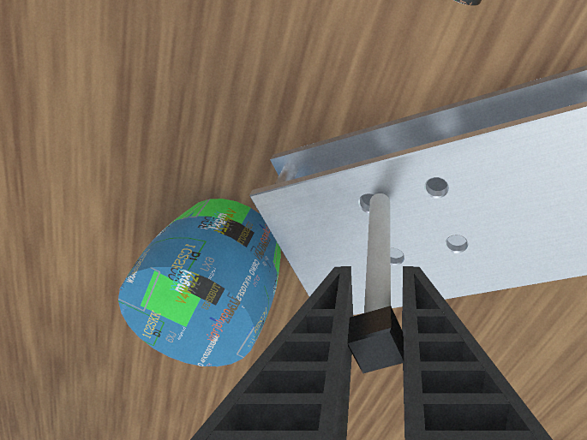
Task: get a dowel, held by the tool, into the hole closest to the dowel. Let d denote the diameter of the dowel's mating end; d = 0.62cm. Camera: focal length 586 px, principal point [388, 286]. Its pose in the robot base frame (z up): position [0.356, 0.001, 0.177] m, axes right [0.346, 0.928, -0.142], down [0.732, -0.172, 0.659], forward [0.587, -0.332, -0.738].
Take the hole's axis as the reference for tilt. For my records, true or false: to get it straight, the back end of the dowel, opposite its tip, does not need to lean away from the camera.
False
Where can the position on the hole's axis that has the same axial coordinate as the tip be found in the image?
[368, 207]
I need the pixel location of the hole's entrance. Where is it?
[369, 203]
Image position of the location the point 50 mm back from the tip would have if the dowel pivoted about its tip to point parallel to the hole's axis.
[348, 316]
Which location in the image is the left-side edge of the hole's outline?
[359, 200]
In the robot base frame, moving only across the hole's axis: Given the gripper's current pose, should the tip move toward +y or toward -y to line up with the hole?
-y
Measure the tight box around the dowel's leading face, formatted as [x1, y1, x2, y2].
[369, 193, 390, 211]
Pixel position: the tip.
[380, 202]
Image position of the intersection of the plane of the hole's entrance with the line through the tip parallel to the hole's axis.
[381, 198]
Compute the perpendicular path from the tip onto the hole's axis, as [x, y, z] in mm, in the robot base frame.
[0.9, -4.1, 0.0]
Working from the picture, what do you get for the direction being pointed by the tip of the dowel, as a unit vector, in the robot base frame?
[0.04, -0.17, -0.99]
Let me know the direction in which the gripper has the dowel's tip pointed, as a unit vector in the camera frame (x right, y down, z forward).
[0.00, -0.59, 0.81]
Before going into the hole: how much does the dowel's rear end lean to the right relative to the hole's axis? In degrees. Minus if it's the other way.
7
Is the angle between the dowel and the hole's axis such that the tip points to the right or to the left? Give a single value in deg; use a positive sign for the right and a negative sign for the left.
-7
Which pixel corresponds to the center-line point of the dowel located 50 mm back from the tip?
[377, 302]
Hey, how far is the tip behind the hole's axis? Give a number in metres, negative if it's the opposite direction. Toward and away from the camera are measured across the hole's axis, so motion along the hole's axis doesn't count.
-0.0031
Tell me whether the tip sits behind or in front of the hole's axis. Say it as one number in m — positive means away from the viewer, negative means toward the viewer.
-0.0031
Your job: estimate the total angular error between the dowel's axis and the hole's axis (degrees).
10°
